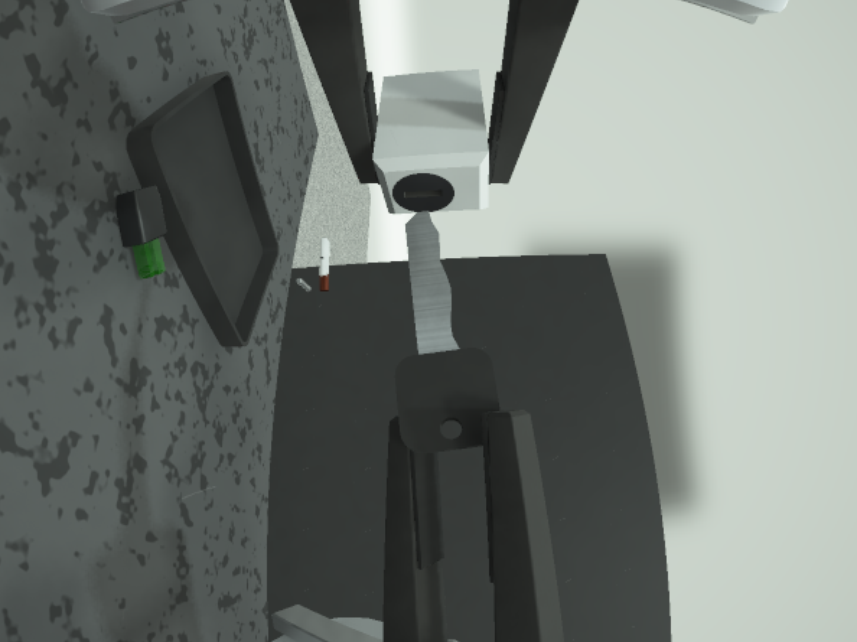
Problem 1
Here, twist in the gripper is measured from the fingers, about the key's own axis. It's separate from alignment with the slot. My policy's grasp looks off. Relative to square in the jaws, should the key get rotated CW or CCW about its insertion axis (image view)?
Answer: CCW
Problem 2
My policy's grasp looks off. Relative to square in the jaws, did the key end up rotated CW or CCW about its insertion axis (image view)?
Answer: CW
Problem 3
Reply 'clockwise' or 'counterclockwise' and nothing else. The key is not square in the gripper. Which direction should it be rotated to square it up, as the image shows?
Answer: counterclockwise
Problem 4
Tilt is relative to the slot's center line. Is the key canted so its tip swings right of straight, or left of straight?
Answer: Left
